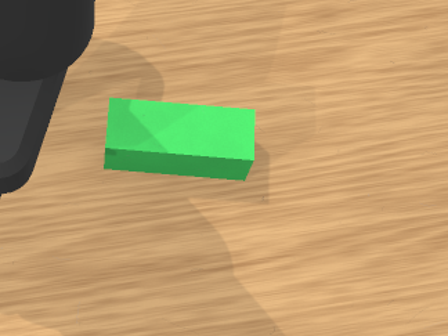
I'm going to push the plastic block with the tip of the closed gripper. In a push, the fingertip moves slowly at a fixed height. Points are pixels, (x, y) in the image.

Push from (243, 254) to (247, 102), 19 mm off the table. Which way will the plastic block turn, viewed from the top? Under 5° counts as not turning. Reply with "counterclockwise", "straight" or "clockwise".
counterclockwise
